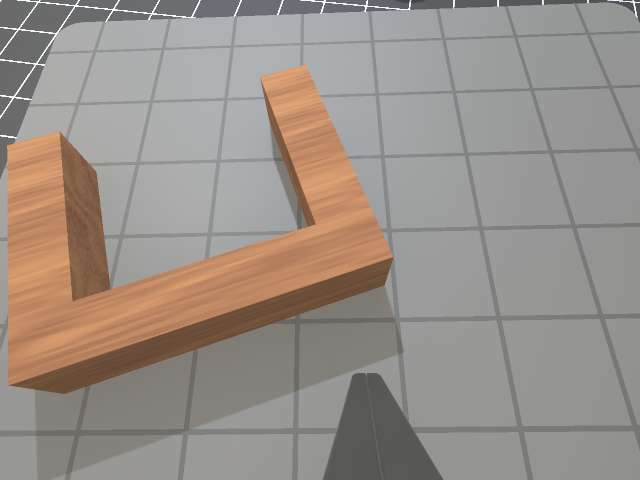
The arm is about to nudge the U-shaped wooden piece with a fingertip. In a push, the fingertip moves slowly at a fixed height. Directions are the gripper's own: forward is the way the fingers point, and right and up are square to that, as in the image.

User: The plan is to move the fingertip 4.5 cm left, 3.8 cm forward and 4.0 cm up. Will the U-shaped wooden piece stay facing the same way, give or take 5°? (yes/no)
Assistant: no
